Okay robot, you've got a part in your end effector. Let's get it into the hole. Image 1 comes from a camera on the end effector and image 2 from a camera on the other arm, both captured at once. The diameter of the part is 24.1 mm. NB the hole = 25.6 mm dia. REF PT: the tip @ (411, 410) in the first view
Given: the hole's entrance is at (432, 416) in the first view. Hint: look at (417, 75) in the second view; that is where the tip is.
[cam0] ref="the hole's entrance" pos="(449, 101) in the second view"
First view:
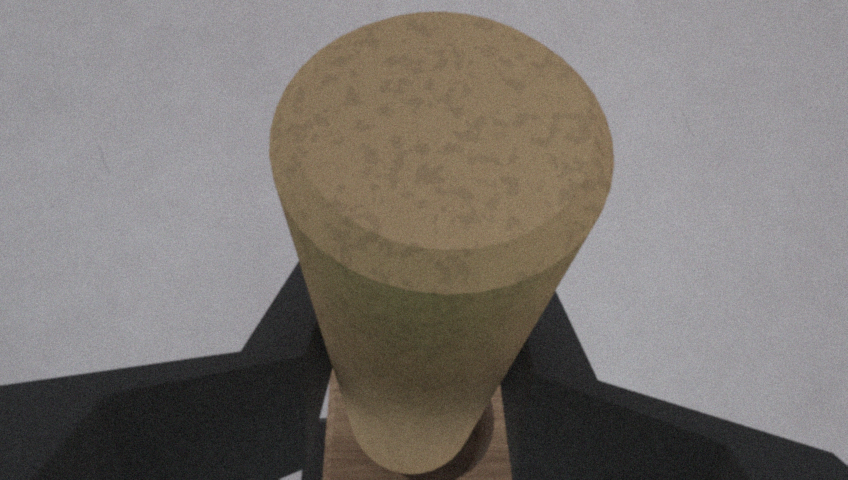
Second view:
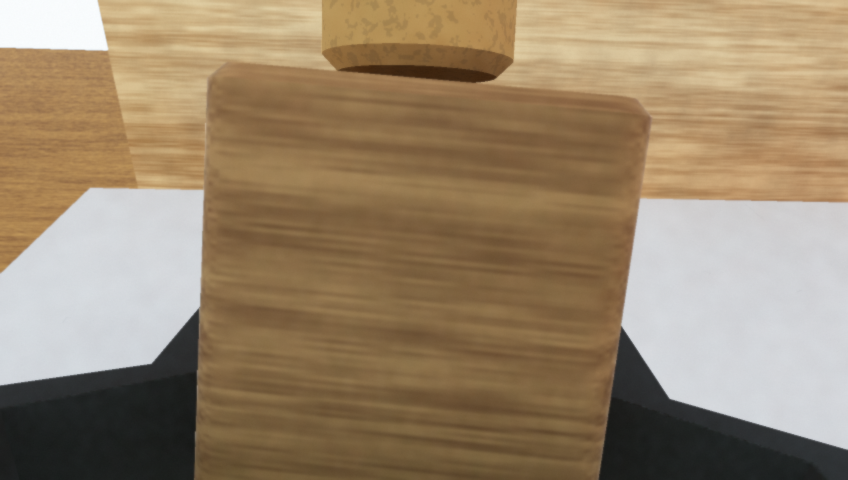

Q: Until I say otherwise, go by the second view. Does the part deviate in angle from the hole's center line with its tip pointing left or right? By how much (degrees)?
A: 3 degrees right
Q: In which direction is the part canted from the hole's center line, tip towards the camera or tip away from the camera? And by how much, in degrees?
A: 0 degrees
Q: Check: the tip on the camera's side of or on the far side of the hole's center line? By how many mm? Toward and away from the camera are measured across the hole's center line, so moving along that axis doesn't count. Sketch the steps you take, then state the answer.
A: The second view: tip at (417, 75), hole at (449, 101)
The first view: tip at (411, 410), hole at (432, 416)
Let g be the gap along the axis, d the offset away from the second view's camera, and s the offset to the right in the second view
s ≈ -4.4 mm
In the second view it looks 2.9 mm out along the axis: 1.0 g - 0.06 d = 2.9
In the first view it looks -1.0 mm out along the axis: 0.23 g + 0.83 d + 0.5 s = -1.0
Solving: g = 2.9 mm, d = 0.6 mm
So: 0.6 mm to the far side
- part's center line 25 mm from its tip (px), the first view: (415, 376)
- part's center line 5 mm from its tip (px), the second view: (418, 34)
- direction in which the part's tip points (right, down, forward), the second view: [-0.04, 0.99, 0.15]
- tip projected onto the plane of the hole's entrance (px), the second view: (415, 98)
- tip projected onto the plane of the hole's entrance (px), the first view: (410, 413)
